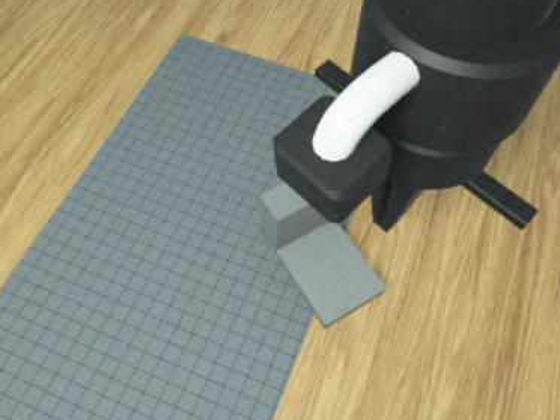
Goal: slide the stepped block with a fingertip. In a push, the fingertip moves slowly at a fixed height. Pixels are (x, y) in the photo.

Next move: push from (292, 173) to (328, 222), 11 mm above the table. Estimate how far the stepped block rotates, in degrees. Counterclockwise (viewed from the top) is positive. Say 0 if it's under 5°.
-31
